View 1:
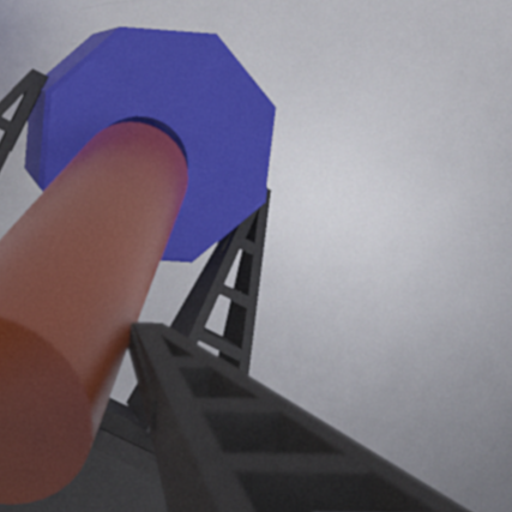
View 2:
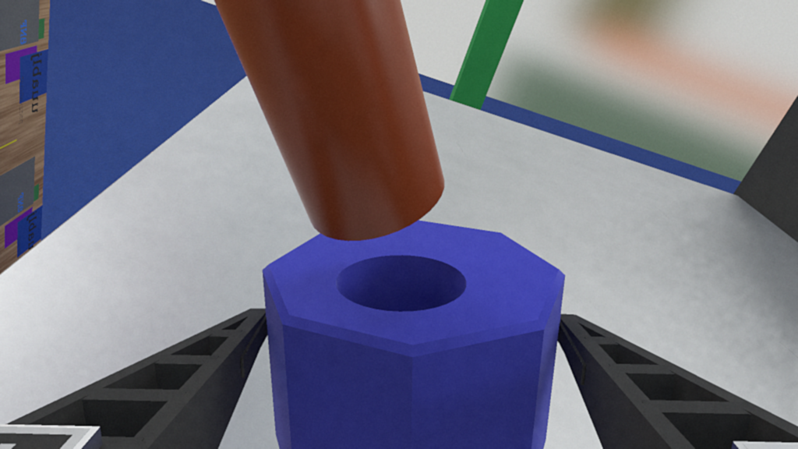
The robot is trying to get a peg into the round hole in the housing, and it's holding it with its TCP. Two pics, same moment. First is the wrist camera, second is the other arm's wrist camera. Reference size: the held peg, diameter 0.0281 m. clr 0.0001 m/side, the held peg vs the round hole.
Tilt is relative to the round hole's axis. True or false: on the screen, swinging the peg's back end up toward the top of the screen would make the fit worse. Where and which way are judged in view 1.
False
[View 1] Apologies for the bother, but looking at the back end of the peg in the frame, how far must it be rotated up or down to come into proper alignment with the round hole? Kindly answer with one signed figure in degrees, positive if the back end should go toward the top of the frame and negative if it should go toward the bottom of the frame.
+9°
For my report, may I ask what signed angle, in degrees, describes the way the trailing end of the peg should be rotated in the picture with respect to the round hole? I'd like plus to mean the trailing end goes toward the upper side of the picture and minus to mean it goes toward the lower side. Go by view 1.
+9°
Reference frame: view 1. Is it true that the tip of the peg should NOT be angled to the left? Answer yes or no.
no
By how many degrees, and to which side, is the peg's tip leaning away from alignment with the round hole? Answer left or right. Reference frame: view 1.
21 degrees, right
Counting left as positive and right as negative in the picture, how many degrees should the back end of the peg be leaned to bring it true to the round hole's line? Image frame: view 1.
-21°
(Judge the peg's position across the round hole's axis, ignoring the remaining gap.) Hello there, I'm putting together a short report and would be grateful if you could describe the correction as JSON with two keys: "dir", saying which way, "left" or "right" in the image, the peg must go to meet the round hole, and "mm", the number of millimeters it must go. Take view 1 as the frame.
{"dir": "right", "mm": 5.9}
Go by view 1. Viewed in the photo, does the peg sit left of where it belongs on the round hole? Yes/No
Yes
